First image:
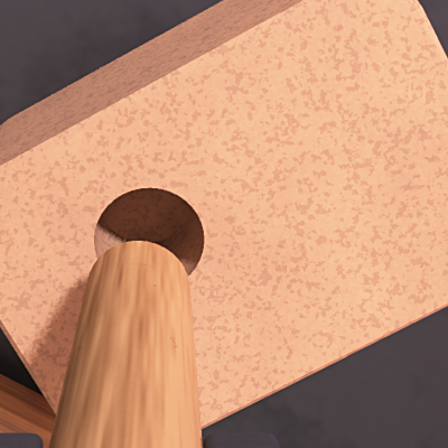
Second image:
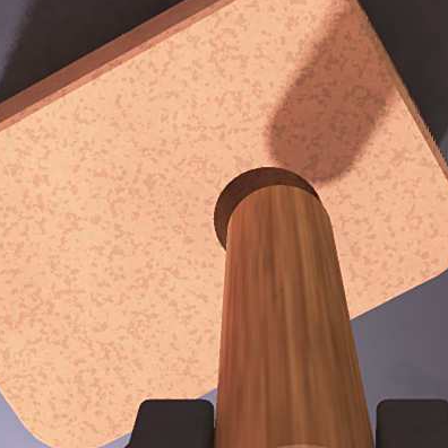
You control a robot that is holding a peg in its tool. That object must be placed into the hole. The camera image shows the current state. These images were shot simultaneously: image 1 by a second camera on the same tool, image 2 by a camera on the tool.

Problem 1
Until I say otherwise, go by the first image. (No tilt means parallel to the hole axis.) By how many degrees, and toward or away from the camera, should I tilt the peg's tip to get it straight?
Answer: 3 degrees, toward the camera.

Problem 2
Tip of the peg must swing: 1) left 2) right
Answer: 1

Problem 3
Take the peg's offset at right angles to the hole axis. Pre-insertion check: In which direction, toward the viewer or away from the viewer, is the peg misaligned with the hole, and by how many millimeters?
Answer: Away from the viewer, 2.8 mm

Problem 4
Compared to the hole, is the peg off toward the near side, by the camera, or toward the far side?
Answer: Toward the far side, 2.8 mm.

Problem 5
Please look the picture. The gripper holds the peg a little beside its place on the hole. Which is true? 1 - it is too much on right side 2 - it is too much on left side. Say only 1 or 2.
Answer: 2

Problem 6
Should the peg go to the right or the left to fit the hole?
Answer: It should go to the right.
